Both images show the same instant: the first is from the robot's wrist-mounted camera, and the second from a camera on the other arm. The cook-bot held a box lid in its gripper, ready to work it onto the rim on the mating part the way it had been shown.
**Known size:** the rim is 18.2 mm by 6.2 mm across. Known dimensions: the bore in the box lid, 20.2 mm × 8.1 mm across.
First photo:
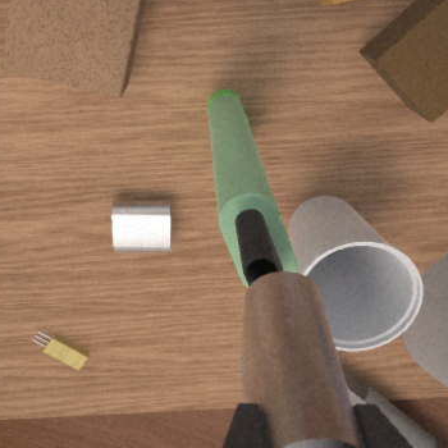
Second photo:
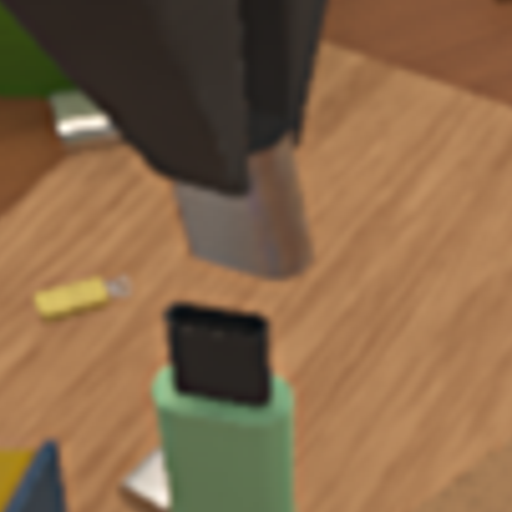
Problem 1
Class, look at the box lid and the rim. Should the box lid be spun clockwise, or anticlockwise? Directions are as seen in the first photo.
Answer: anticlockwise
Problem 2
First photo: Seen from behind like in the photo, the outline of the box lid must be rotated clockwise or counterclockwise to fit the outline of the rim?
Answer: counterclockwise
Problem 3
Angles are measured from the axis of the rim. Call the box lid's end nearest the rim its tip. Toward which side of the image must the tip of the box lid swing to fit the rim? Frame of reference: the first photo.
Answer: Left
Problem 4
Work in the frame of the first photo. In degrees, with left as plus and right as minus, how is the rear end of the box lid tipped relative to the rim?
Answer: +2.4°
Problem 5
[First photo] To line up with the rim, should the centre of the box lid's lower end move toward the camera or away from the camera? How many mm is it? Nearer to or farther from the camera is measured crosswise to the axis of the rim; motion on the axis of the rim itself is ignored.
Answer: 6.7 mm away
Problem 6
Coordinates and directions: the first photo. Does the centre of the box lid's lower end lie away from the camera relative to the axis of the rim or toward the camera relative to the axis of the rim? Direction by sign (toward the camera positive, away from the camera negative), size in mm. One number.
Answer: 6.7
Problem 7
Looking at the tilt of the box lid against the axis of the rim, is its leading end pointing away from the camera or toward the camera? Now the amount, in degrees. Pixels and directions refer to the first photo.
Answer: 10.2° toward
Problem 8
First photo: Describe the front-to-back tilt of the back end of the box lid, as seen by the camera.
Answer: Leaning away from the camera
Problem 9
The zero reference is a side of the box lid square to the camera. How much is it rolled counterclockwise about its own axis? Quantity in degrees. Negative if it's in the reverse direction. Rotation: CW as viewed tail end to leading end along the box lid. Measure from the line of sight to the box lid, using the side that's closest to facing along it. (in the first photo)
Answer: -11.8
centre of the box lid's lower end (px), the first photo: x=278, y=328
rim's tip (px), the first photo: x=270, y=296
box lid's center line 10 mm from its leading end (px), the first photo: x=289, y=390
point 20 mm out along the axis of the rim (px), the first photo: x=290, y=378
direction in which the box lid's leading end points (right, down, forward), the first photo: [0.00, -0.48, 0.88]
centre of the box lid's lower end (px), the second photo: x=250, y=252
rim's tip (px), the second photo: x=216, y=319
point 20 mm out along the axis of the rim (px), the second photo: x=209, y=229
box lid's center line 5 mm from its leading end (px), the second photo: x=244, y=226
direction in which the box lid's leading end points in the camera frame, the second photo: [0.12, 0.68, 0.72]
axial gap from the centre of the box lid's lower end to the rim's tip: 17.3 mm
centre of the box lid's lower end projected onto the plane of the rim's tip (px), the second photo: x=254, y=328
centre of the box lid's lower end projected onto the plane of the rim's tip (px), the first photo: x=263, y=264
